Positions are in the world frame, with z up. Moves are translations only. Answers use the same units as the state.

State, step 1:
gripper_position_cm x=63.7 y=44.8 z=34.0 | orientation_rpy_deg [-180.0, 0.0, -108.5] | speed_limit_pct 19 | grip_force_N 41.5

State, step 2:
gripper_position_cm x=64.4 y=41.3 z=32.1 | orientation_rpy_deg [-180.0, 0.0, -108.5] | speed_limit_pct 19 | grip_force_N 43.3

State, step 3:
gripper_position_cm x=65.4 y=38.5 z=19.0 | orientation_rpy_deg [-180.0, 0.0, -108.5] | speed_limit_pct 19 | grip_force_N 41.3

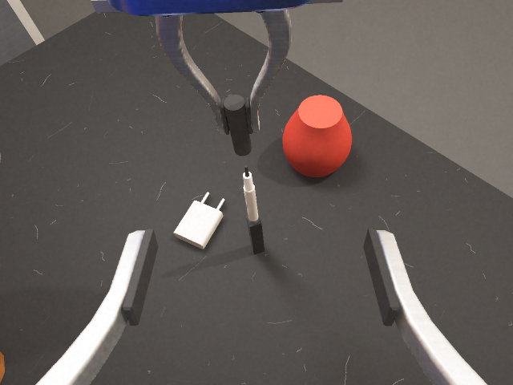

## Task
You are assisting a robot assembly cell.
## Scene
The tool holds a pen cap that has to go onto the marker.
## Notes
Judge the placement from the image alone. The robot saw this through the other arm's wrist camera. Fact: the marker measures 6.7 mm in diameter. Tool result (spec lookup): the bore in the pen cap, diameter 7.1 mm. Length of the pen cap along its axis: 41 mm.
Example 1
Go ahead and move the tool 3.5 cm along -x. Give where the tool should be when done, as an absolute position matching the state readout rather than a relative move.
x=61.9 y=38.5 z=19.0
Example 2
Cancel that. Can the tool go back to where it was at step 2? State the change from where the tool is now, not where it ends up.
x=-1.0 y=2.8 z=13.1
